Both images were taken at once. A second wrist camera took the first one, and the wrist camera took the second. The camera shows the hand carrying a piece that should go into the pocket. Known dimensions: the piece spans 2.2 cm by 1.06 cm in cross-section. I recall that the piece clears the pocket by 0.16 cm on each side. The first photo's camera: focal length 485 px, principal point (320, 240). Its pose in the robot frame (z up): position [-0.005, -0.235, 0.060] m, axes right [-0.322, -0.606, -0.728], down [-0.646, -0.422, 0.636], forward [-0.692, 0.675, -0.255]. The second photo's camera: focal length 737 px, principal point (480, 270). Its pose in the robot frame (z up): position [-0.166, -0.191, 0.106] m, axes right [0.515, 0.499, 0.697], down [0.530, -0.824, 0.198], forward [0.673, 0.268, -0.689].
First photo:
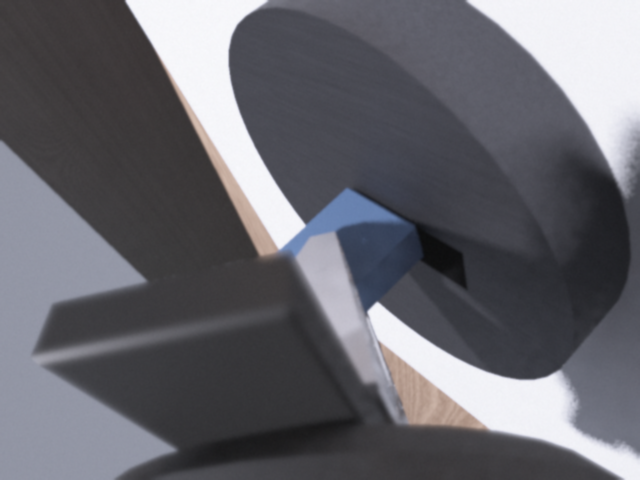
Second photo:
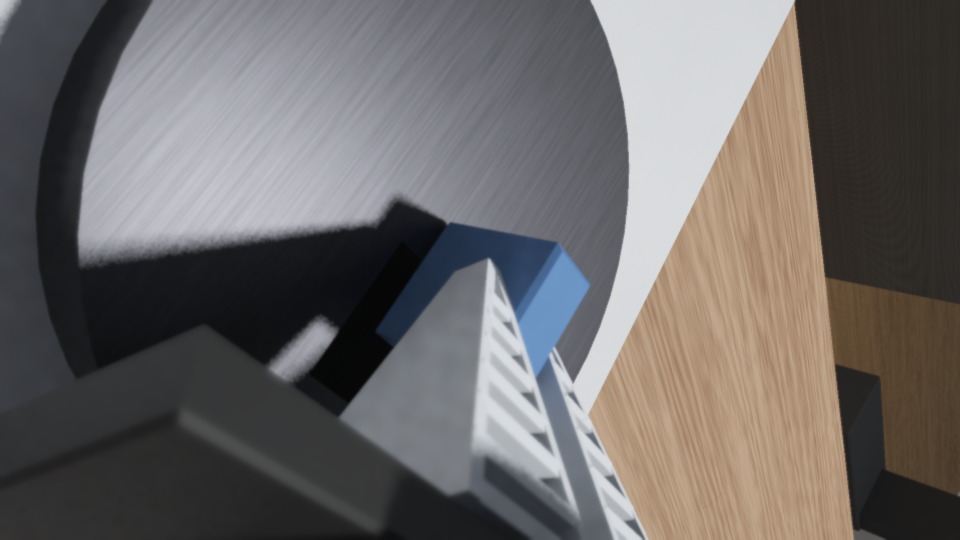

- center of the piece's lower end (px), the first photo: (386, 218)
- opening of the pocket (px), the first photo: (420, 245)
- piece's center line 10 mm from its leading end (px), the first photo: (356, 247)
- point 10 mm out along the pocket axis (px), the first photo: (390, 274)
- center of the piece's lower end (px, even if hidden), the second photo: (428, 292)
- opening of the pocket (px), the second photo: (383, 328)
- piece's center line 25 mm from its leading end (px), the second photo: (539, 326)
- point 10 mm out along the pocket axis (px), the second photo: (423, 345)
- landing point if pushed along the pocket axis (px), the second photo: (427, 291)
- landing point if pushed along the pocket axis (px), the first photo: (387, 217)

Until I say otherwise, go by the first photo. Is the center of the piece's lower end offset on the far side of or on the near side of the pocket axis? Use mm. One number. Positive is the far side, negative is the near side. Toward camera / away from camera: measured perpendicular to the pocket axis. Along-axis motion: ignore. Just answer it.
2.7

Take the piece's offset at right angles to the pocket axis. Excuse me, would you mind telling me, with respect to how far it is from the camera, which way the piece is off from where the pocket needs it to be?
Too far from the camera

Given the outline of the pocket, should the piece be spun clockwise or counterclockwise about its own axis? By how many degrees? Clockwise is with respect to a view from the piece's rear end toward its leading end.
0.0 degrees

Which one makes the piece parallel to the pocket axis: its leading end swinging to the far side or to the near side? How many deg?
far side, 2.2 degrees

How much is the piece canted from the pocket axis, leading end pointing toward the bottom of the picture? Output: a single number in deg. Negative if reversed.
-1.4

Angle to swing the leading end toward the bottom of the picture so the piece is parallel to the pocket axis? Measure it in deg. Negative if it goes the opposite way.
1.4

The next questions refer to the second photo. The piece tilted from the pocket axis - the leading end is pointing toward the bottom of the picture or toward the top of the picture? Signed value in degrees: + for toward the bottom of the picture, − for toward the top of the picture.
0.9
